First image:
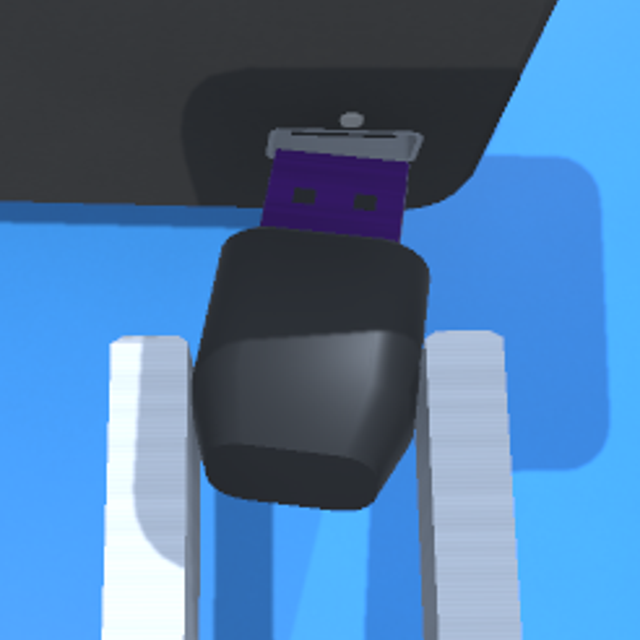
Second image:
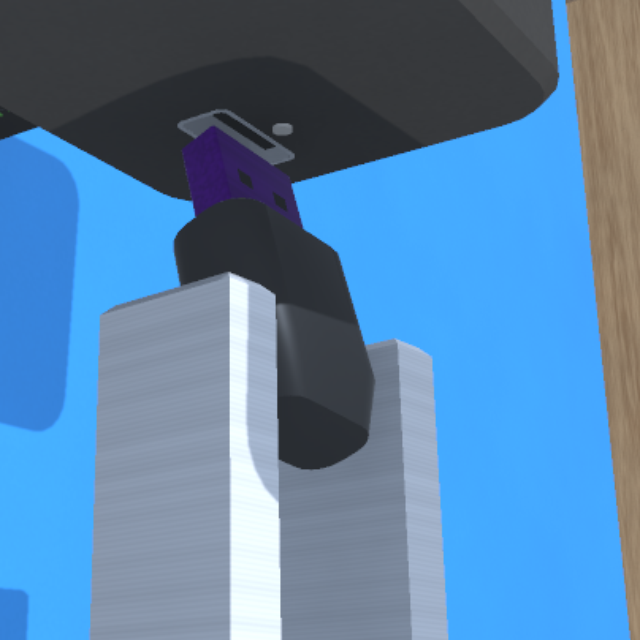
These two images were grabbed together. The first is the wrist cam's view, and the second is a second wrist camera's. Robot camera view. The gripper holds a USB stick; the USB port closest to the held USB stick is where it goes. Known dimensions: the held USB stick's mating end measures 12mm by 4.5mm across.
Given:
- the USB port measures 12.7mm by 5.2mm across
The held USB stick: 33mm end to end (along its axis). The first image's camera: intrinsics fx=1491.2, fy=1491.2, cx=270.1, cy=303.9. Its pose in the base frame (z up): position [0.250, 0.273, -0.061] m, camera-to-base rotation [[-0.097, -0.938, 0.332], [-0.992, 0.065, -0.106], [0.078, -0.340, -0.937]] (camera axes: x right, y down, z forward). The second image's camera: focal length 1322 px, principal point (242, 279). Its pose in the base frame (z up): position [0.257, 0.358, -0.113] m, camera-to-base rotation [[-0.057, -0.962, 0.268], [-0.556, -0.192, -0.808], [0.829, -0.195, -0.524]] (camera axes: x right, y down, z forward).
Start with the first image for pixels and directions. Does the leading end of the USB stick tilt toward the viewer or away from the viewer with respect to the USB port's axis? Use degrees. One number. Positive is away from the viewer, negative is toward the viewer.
20
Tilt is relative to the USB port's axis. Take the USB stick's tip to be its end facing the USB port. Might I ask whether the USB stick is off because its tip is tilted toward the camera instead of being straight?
No
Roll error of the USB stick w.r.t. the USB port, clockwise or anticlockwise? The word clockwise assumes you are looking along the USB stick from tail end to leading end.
anticlockwise
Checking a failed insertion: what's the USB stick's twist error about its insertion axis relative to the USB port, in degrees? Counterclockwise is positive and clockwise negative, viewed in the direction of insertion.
6°
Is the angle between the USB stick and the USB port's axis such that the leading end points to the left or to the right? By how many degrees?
right, 8 deg
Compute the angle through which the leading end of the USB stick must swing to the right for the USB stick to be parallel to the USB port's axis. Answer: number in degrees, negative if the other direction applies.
-8
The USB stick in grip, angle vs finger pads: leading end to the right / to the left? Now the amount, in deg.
right, 8 deg
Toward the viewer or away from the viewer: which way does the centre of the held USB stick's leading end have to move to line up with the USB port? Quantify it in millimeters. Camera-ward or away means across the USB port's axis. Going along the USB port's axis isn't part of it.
0 mm
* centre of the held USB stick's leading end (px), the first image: (341, 171)
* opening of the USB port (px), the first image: (343, 145)
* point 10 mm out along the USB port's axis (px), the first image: (346, 248)
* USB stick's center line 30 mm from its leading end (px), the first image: (296, 444)
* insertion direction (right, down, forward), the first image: [-0.01, -0.94, 0.34]
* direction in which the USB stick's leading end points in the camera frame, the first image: [0.15, -0.76, 0.63]
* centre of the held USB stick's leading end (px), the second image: (236, 162)
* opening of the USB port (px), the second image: (237, 141)
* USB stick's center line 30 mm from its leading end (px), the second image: (294, 404)
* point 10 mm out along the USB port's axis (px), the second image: (238, 231)
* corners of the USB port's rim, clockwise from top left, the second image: (179, 124), (223, 110), (292, 156), (250, 168)
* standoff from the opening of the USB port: 3 mm
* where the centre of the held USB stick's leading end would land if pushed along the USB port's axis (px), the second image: (236, 140)
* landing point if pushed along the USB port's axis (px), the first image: (340, 145)
